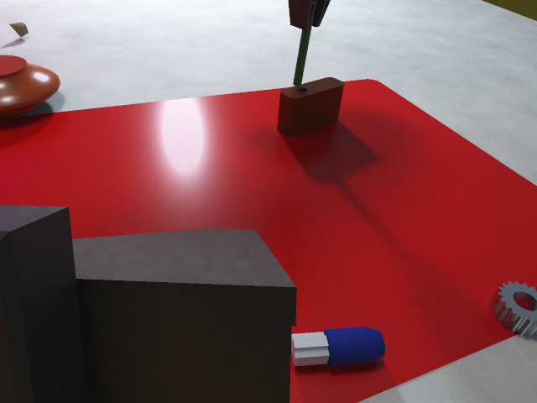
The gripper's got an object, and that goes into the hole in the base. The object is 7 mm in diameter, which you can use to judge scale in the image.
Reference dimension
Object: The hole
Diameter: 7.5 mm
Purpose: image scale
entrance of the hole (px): (302, 89)
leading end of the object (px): (296, 85)
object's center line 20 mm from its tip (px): (301, 60)
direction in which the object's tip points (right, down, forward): [-0.13, 0.83, 0.55]
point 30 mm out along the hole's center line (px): (307, 53)
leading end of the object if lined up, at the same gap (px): (303, 87)
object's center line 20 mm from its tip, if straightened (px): (299, 61)
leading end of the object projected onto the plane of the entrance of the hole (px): (296, 87)
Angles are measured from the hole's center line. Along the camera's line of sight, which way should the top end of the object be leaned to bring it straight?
Toward the camera
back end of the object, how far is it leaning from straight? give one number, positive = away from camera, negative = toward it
+5°
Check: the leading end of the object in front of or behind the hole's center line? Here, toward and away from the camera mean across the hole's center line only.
behind
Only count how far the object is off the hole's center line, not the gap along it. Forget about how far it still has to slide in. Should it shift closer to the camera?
Yes
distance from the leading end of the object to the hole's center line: 6.3 mm
